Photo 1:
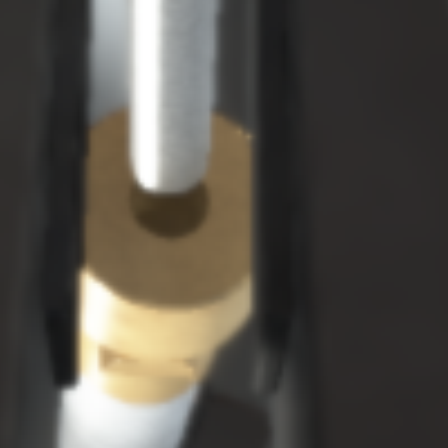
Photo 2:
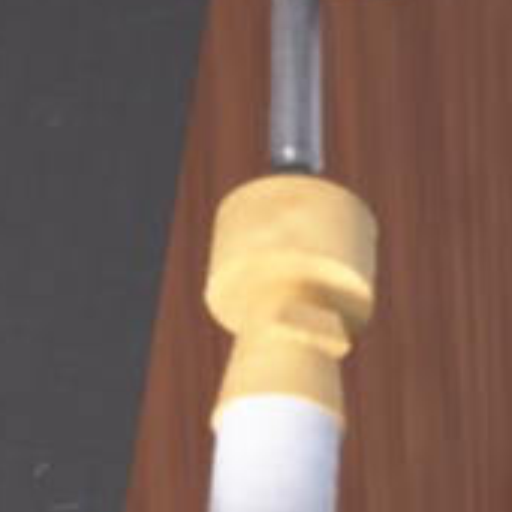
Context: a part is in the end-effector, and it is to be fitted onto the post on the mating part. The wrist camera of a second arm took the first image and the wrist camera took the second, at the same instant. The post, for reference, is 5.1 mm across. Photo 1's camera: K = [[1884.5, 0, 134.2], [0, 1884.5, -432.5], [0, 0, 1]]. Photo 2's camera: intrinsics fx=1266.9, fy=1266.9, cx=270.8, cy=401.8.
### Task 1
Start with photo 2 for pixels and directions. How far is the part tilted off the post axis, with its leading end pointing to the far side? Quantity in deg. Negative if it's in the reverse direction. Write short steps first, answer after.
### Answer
If it were straight, the part would be seen about 57° from end-on
It's seen about 51° from end-on
Its back end leans 57 - 51 = 6° to the near side, so its leading end points to the far side
Final answer: 6
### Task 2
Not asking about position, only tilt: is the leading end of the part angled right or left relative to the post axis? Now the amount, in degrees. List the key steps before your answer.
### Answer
Leading end at [295, 227]
20 mm back along its center line: [280, 411]
If it were straight, that would be at [294, 421]
The difference has a component of 14.5 px left
At about 11.61 px/mm, that's 14.5 / 11.61 = 1.2 mm
Its back end leans asin(1.2 / 20) = 3° that way, so its leading end points right
Final answer: 3° right
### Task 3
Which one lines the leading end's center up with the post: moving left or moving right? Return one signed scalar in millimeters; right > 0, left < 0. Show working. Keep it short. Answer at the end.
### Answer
Leading end at [295, 227], post at [295, 171]
Gap along the axis ≈ 6.3 mm
Pushed straight on, it lands at [296, 171]
Its miss has a component of 0.1 px right
Scale that way ≈ 10.45 px/mm
Offset = 0.1 / 10.45 = 0.0 mm
Final answer: 0.0
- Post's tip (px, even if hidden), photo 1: [169, 159]
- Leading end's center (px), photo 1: [169, 199]
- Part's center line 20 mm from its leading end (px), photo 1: [143, 320]
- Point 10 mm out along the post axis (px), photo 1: [169, 219]
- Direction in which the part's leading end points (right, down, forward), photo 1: [0.08, -0.69, -0.72]
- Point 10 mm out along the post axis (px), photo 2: [295, 260]
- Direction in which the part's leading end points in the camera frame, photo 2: [0.08, -0.86, 0.51]
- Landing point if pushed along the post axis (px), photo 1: [169, 160]
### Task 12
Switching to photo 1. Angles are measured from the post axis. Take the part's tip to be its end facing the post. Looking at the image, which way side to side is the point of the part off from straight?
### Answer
Right
